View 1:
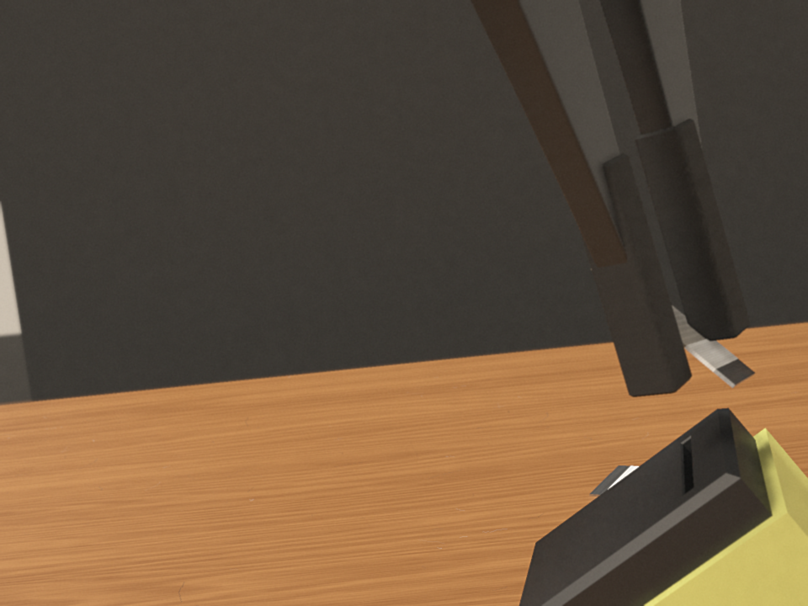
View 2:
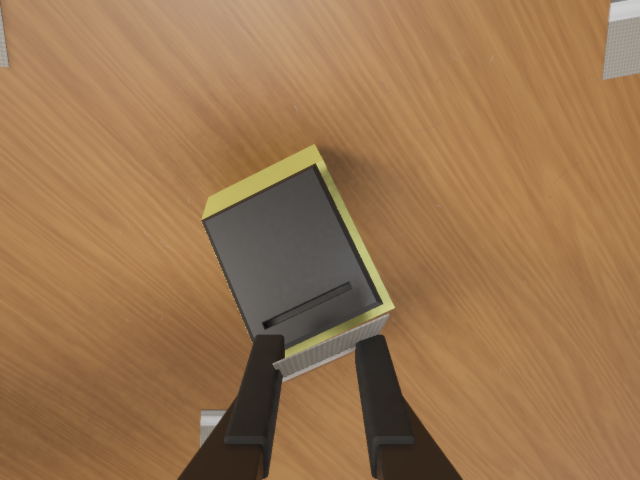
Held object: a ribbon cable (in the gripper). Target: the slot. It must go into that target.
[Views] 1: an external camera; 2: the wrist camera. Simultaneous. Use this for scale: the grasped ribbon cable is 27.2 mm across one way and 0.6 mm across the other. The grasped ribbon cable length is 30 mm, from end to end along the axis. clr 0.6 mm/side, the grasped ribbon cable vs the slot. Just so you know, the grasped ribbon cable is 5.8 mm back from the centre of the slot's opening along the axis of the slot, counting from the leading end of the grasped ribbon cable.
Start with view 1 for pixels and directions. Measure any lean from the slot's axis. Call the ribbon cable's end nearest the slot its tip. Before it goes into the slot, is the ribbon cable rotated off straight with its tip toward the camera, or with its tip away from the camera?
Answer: It's rotated with its tip toward the camera.
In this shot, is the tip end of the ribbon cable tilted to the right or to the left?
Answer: It's tilted to the right.
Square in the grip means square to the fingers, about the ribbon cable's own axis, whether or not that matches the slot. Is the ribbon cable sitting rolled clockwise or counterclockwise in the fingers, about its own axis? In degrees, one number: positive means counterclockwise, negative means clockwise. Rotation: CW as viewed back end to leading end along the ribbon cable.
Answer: 23
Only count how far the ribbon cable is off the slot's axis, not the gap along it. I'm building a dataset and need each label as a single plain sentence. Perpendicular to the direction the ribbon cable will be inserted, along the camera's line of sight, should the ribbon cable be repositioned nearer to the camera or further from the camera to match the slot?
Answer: It should be repositioned further from the camera.
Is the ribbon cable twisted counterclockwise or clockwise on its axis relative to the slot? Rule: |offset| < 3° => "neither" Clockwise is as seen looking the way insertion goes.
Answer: neither
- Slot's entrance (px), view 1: (687, 463)
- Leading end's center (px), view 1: (744, 380)
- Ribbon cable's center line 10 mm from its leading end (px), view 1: (699, 342)
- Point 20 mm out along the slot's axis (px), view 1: (613, 377)
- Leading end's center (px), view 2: (329, 362)
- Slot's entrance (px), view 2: (306, 305)
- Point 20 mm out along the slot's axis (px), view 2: (293, 307)
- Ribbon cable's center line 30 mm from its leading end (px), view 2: (332, 339)
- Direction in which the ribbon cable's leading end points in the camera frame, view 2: [0.00, 0.42, 0.91]
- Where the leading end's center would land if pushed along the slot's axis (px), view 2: (331, 359)
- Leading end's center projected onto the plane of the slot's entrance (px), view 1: (766, 405)
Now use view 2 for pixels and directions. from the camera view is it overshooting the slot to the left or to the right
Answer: to the right
